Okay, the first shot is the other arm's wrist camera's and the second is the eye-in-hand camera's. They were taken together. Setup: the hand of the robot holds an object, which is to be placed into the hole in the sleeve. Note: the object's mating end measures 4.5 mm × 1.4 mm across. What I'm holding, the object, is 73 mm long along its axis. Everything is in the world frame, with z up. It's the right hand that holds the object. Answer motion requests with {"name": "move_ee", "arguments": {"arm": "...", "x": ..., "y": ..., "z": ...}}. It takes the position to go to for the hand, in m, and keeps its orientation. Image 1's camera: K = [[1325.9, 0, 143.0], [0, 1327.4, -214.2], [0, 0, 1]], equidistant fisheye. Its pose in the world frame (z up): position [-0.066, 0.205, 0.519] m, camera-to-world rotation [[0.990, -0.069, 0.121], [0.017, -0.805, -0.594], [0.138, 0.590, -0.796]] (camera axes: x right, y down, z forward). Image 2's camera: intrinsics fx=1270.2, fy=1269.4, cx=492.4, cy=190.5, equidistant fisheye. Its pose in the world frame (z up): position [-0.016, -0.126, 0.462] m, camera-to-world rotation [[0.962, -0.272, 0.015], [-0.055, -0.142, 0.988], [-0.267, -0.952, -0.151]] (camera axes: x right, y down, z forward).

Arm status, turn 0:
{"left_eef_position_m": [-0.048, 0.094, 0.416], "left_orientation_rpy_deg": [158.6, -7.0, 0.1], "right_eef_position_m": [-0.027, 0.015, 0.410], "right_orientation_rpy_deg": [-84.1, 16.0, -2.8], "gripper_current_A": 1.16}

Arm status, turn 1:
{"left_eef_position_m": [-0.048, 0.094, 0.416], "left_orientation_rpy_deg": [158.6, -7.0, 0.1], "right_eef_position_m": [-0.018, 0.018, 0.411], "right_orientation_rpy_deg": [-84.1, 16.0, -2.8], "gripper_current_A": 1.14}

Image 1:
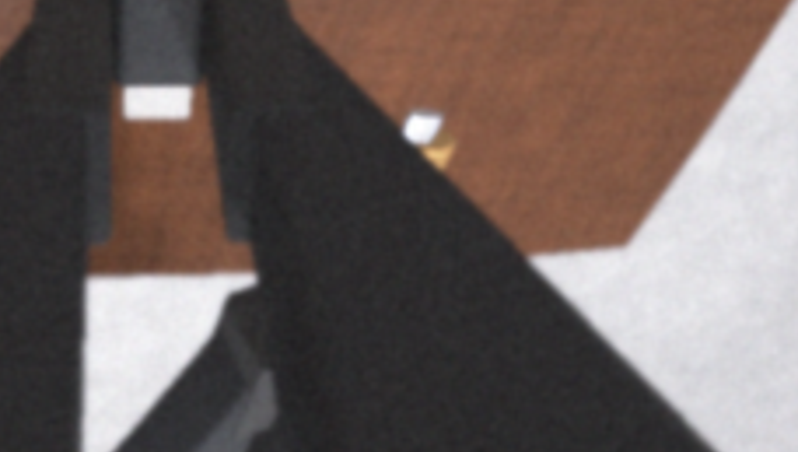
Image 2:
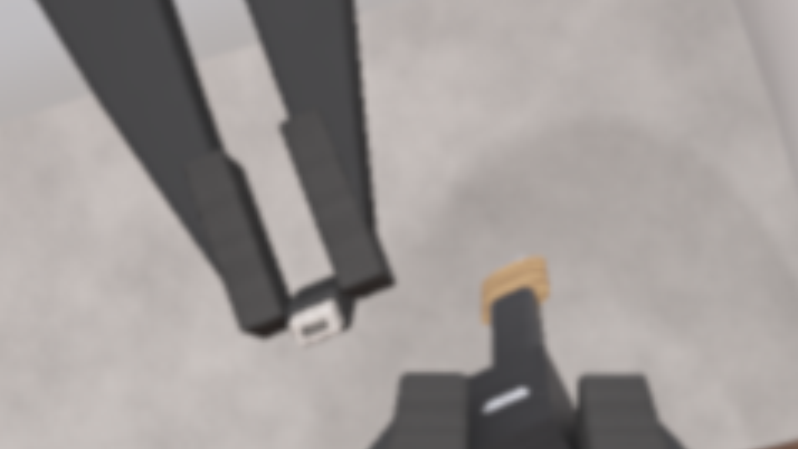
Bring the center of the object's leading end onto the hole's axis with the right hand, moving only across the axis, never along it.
{"name": "move_ee", "arguments": {"arm": "right", "x": -0.053, "y": 0.018, "z": 0.408}}
